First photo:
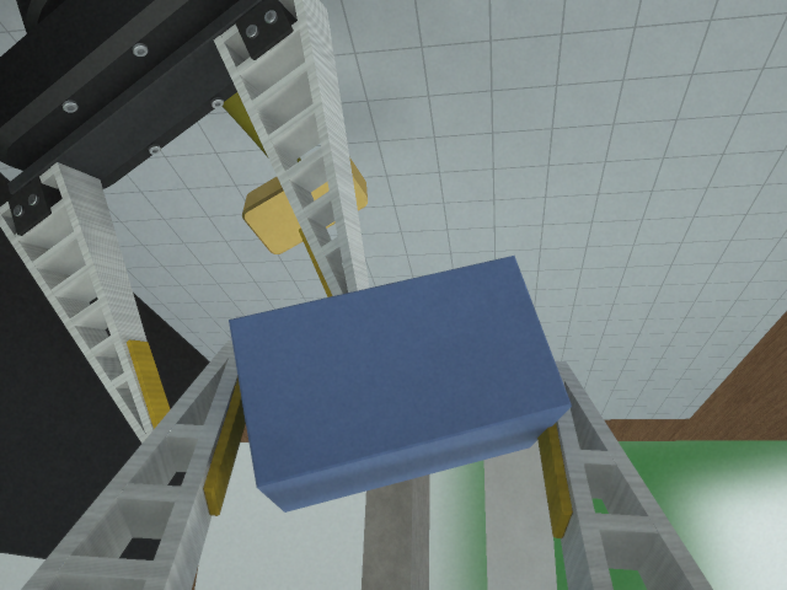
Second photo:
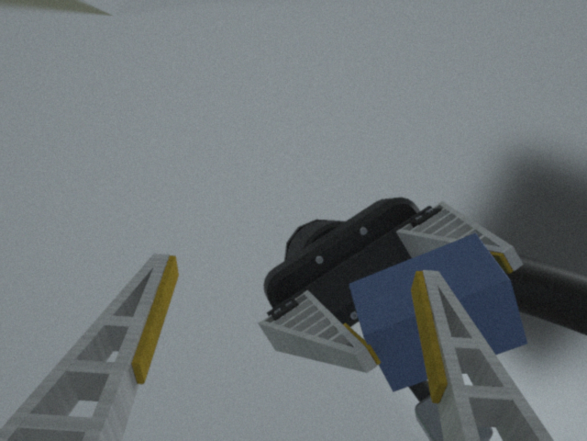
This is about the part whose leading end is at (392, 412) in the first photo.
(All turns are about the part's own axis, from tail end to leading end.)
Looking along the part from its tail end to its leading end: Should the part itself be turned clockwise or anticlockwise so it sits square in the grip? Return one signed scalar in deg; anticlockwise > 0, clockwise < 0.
-18
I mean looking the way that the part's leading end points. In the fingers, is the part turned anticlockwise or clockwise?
Anticlockwise
